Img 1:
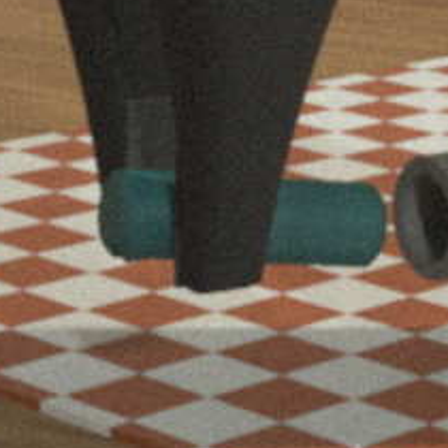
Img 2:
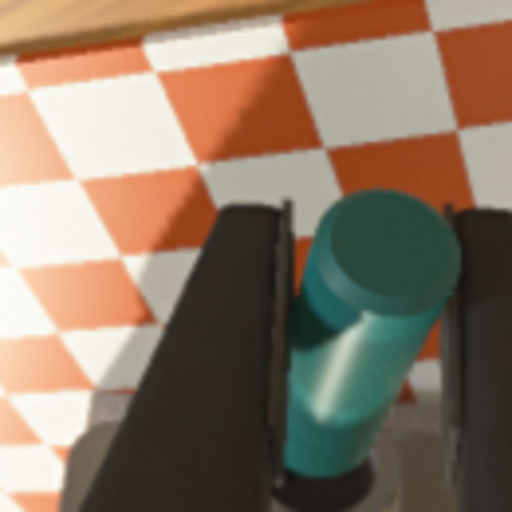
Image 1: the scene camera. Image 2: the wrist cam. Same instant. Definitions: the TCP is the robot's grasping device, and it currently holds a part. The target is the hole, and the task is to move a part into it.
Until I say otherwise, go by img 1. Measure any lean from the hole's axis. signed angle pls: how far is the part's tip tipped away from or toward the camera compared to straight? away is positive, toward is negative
-7°
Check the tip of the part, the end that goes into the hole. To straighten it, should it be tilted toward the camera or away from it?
Away from it
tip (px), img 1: (372, 225)
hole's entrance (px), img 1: (426, 218)
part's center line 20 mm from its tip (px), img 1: (263, 220)
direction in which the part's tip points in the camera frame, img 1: [0.89, 0.07, 0.46]
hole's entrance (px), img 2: (319, 466)
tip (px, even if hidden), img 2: (317, 427)
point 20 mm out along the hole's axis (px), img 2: (315, 389)
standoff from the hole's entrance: 11.2 mm
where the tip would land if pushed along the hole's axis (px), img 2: (319, 468)
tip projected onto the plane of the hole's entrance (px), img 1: (426, 217)
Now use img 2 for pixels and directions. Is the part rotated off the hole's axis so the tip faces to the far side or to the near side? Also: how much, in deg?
8 deg to the far side
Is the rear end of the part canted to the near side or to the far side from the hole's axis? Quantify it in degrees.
8 deg to the near side
